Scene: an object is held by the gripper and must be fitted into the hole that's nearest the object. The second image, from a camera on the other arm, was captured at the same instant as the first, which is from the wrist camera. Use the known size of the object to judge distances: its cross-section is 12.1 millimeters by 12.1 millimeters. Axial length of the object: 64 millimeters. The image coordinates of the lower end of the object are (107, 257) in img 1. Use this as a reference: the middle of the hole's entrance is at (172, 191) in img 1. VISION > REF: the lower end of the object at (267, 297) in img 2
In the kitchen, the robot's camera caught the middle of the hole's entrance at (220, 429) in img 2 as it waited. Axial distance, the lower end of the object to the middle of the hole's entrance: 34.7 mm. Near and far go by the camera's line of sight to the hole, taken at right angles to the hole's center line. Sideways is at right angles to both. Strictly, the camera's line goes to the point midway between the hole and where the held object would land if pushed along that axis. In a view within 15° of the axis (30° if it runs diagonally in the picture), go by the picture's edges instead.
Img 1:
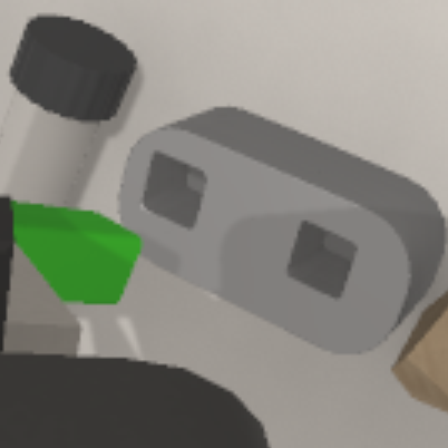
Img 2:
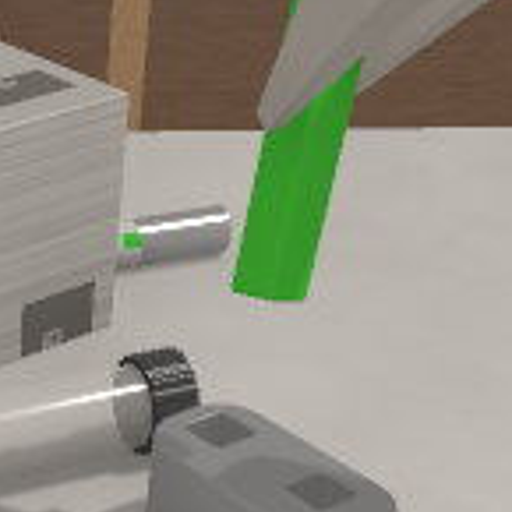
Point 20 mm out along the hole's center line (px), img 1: (116, 217)
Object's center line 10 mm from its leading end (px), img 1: (68, 254)
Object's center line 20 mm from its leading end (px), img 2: (290, 195)
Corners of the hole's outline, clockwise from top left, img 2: (182, 425), (222, 410), (258, 432), (218, 448)
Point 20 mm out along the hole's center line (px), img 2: (232, 348)
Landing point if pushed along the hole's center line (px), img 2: (244, 442)
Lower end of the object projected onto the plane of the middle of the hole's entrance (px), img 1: (206, 205)
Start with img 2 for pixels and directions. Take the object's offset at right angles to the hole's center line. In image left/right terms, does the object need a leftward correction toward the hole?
Yes
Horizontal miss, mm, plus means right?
5.8 mm
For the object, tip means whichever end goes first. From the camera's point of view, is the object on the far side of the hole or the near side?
The near side
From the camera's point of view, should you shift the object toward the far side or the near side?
The far side
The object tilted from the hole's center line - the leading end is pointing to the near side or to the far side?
Near side
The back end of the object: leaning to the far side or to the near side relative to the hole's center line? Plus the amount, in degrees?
19 degrees to the far side
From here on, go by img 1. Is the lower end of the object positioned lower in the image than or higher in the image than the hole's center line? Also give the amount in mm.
5.4 mm lower
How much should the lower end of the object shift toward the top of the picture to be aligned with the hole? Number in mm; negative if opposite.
5.4
